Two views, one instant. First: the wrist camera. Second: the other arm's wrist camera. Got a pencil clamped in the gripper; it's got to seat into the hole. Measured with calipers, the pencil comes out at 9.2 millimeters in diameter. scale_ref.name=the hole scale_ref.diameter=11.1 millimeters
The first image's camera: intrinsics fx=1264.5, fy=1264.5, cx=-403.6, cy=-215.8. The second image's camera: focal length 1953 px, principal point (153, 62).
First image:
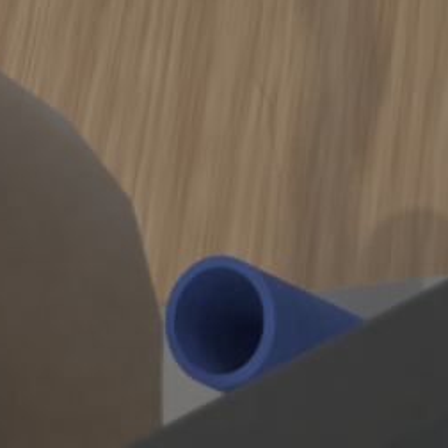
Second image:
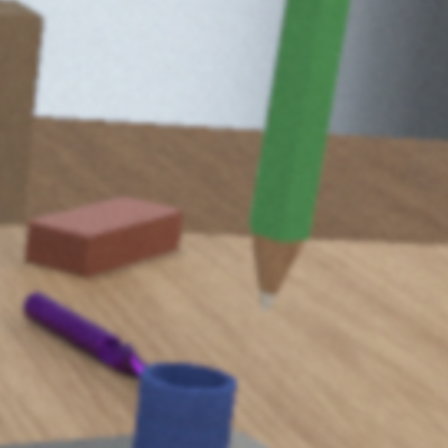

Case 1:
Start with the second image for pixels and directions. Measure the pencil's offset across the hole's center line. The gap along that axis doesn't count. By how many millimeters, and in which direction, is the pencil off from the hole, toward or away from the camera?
4 mm toward the camera
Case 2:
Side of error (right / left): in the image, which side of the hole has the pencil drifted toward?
Right
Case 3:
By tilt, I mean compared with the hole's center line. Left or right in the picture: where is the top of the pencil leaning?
Right
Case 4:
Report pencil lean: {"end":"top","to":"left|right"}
{"end":"top","to":"right"}
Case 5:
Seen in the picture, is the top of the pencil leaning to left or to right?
right
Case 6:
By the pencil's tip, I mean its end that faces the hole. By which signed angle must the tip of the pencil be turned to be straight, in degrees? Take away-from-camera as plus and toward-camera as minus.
-7°
